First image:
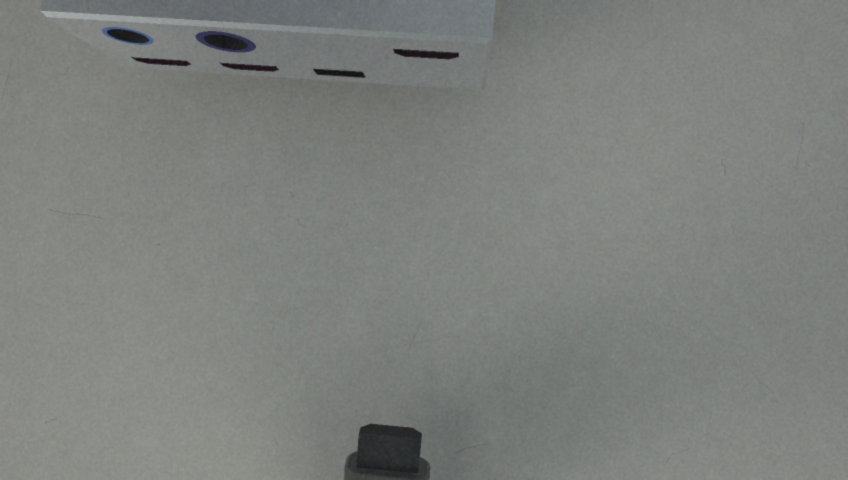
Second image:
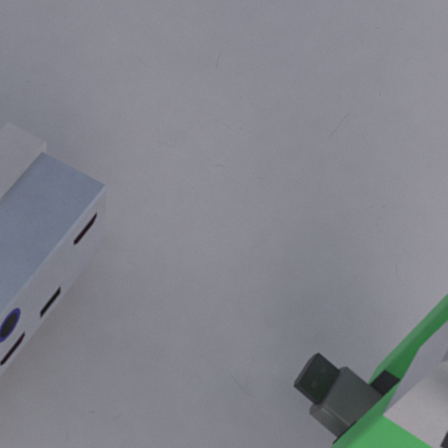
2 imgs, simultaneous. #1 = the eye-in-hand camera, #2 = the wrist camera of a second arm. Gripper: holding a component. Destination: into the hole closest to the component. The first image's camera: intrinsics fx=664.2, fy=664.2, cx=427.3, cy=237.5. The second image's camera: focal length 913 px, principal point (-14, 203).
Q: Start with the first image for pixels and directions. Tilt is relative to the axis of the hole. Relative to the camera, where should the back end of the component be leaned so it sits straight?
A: Toward the camera
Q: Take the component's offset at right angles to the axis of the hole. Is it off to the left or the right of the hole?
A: left
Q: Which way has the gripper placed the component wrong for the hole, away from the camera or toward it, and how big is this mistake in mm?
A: Away from the camera, 8.0 mm.
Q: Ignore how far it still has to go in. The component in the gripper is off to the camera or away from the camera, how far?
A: Away from the camera, 8.0 mm.
